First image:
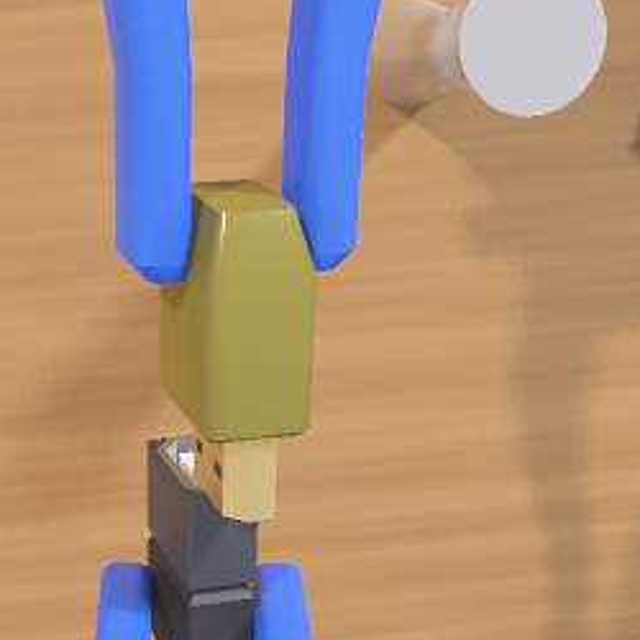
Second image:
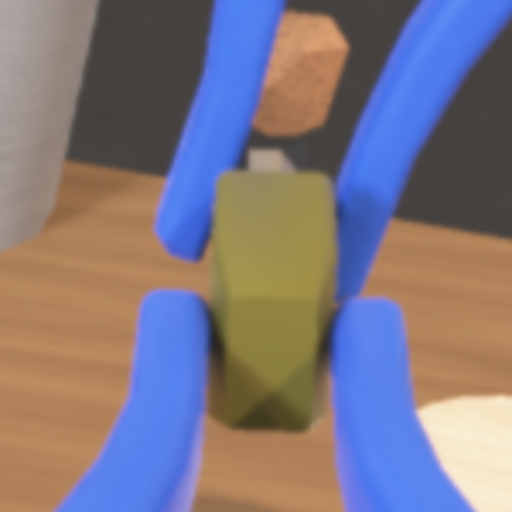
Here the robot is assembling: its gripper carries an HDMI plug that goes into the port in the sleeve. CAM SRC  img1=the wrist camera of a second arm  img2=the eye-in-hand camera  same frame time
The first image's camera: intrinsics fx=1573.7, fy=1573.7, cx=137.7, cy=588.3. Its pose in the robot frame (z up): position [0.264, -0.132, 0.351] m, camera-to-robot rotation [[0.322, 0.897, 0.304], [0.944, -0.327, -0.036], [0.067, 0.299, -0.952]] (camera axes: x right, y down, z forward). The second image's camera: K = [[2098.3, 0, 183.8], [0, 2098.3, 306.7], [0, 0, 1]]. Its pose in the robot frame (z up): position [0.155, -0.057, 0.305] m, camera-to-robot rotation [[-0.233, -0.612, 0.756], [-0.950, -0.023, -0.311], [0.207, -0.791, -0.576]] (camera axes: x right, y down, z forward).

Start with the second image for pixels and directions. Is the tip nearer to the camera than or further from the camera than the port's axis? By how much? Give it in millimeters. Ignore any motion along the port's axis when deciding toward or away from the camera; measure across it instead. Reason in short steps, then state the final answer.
The second image: tip at (270, 219), port at (269, 302)
The first image: tip at (229, 495), port at (200, 465)
Let g be the gap along the axis, d the offset away from the second image's camera, and s the offset to the right in the second image
s ≈ 0.1 mm
In the second image it looks -7.8 mm out along the axis: 0.44 g + 0.9 d = -7.8
In the first image it looks -3.0 mm out along the axis: 0.93 g + 0.36 d - 0.13 s = -3.0
Solving: g = 0.2 mm, d = -8.8 mm
Answer: 8.8 mm nearer

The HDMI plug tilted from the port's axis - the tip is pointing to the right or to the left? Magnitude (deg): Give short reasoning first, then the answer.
Tip at (270, 219)
20 mm back along its center line: (270, 313)
If it were straight, that would be at (270, 314)
The difference has a component of 0.3 px to the left
At about 11.85 px/mm, that's 0.3 / 11.85 = 0.0 mm
Its tail end leans asin(0.0 / 20) = 0° that way
Answer: 0°
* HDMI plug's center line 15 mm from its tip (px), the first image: (233, 349)
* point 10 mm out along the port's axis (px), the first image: (202, 373)
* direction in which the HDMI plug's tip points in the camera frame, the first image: [0.00, 0.89, 0.45]
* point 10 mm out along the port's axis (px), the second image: (269, 350)
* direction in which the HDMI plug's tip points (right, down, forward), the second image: [0.04, -0.44, 0.90]
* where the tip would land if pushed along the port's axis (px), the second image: (270, 218)
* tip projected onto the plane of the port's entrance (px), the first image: (229, 497)
